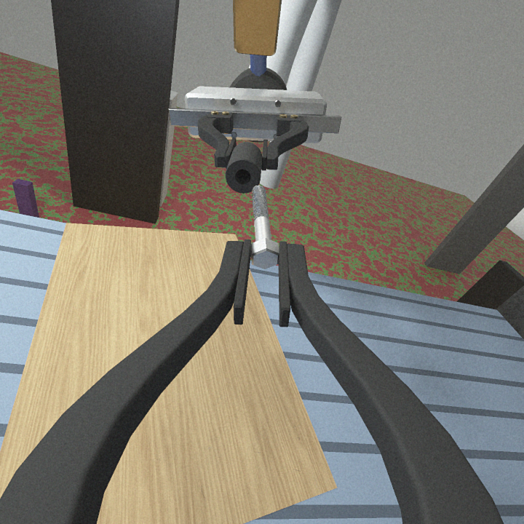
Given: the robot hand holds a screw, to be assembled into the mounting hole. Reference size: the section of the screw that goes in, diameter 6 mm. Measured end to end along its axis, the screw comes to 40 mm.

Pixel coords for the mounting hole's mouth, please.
(242, 177)
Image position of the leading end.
(258, 190)
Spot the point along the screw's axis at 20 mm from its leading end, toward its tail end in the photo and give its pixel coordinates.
(261, 221)
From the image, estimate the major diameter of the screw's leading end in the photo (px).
13
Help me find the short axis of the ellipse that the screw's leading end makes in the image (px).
11
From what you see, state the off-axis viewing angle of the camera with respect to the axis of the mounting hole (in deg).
22
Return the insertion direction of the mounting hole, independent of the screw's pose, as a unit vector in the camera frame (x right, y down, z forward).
[0.03, -0.61, 0.79]
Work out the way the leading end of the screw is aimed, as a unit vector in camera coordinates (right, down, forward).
[-0.07, -0.75, 0.66]
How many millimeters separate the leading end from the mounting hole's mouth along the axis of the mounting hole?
9.6 mm
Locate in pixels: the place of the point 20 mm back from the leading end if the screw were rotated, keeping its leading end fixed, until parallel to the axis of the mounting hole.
(256, 212)
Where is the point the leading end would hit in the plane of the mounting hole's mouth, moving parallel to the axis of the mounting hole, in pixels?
(259, 182)
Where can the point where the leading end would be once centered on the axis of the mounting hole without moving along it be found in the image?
(241, 185)
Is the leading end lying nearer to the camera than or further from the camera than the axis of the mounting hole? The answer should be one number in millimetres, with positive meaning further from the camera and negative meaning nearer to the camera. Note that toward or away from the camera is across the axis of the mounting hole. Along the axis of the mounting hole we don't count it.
1.1
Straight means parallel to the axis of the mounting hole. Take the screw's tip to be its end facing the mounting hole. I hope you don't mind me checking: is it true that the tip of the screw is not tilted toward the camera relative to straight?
No
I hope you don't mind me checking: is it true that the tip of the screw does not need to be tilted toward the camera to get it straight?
Yes
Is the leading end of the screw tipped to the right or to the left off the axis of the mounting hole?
Left
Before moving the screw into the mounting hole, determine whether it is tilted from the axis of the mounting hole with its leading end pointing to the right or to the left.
Left
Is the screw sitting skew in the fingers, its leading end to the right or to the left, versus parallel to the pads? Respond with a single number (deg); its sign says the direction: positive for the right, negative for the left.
-6
